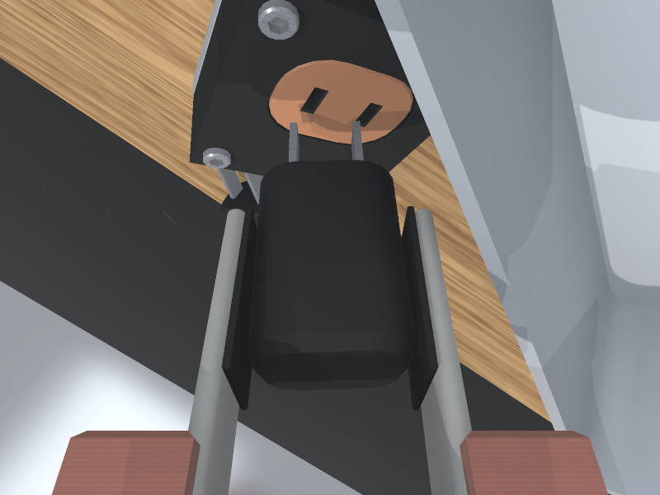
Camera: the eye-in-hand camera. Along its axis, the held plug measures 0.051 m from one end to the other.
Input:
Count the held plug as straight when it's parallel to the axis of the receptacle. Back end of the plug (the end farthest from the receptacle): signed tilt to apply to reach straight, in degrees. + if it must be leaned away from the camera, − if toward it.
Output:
13°

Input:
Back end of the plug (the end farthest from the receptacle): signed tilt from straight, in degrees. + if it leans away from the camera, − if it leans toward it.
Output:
-13°

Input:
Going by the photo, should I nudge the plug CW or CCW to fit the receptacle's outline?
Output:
Nudge it 25° CW.

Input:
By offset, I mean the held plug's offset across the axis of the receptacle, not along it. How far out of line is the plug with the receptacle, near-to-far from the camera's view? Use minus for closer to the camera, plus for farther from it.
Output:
+0.9 mm

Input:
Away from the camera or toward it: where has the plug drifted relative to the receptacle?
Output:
Away from it

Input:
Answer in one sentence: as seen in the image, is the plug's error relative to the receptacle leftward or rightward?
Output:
Its error is leftward.

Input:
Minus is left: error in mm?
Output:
-3.8 mm

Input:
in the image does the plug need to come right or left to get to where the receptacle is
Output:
right
